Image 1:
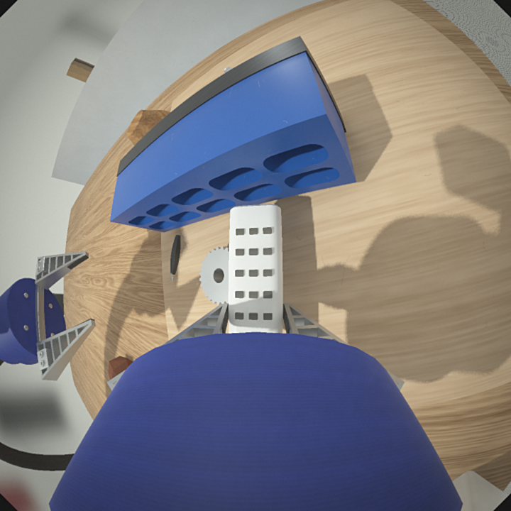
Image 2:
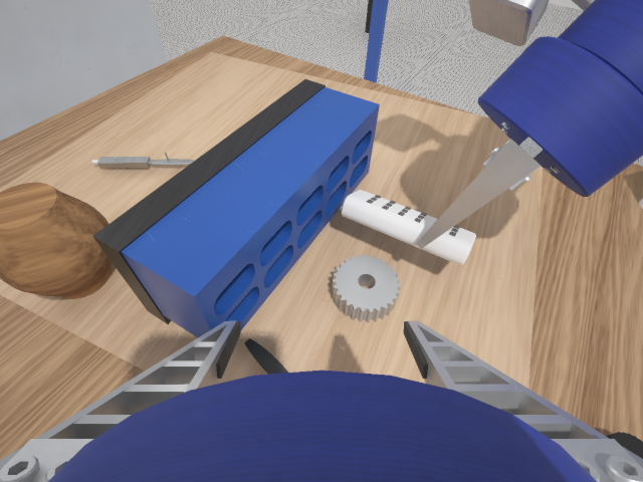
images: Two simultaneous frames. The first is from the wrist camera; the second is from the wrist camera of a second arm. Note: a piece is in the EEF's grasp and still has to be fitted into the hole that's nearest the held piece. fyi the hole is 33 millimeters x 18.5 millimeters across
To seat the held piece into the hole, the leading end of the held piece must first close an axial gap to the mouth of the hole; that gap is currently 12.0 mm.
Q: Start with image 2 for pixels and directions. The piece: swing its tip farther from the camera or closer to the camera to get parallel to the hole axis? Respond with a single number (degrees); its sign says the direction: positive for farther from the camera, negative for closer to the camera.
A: -2
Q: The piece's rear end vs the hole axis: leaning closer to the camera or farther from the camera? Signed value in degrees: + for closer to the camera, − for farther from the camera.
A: 2
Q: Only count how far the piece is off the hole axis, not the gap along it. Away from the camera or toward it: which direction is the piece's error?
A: Toward the camera.
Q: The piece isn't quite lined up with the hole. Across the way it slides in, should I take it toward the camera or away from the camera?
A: away
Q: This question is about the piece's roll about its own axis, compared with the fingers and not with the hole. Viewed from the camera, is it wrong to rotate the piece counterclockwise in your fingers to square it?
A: Yes
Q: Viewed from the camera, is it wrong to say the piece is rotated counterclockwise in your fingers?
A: No
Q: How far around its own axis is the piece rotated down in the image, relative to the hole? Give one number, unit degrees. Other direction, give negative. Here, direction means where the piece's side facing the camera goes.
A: -25
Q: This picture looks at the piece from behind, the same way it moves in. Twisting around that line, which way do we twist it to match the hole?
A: Counterclockwise.
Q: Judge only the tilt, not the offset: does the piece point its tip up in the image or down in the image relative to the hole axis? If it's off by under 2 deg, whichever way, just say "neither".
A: neither
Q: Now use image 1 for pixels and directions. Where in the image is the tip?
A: (255, 209)
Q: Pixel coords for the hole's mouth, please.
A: (257, 193)
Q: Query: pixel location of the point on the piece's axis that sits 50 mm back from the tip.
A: (255, 289)
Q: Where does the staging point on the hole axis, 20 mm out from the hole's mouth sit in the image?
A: (258, 221)
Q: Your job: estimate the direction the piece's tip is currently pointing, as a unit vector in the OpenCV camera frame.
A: [0.00, -0.99, 0.16]
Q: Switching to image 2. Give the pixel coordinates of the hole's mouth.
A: (336, 198)
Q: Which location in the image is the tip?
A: (350, 201)
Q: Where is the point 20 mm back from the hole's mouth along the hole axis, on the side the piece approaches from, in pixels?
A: (359, 207)
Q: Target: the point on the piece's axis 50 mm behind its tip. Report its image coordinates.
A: (412, 226)
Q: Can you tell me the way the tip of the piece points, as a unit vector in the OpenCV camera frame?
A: [-0.85, -0.39, 0.34]
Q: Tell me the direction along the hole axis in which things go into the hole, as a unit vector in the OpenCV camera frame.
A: [-0.86, -0.41, 0.31]
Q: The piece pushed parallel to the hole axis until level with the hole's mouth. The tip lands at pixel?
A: (336, 196)
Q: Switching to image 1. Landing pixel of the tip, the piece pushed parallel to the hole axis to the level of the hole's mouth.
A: (255, 192)
